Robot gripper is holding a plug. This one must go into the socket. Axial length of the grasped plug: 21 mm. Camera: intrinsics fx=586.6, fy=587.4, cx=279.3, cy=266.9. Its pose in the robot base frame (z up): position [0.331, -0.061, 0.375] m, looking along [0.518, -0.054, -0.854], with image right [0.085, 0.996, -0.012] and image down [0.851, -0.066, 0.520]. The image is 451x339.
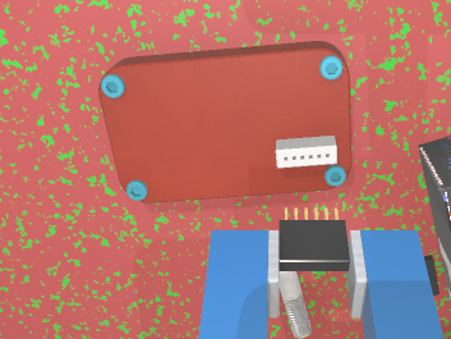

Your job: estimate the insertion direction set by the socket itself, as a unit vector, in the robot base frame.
[0.00, 0.00, -1.00]
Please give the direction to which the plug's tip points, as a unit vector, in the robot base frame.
[-0.24, 0.01, -0.97]
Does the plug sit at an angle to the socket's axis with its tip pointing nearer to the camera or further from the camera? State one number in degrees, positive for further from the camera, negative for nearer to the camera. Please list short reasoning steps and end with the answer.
If it were straight, the plug would be seen about 26° from end-on
It's seen about 40° from end-on
Its rear end leans 40 - 26 = 14° further from the camera, so its tip points nearer to the camera
Answer: -14
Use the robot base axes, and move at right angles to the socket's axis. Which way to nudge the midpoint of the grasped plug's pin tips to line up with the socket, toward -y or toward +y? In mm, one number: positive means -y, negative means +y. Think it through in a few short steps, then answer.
Move to the right ≈ -0.1 mm, along [-0.01, 1.00, 0.00]
Move further from the camera ≈ -0.7 mm, along [1.00, 0.01, 0.00]
y: -0.1 × 1.0 + -0.7 × 0.01 = -0.1 mm
Answer: 0.1
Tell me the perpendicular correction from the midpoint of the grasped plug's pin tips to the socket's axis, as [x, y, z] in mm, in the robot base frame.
[-0.7, -0.1, 0.0]
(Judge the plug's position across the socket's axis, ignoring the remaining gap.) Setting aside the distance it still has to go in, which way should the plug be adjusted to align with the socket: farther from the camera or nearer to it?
Nearer
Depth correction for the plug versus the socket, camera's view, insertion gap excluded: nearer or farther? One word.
nearer
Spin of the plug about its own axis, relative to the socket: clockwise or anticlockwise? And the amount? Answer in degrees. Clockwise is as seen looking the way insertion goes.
Clockwise, 5 degrees
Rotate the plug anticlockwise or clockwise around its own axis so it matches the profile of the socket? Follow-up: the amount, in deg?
Anticlockwise, 5 degrees
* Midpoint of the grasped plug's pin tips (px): (310, 208)
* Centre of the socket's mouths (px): (306, 157)
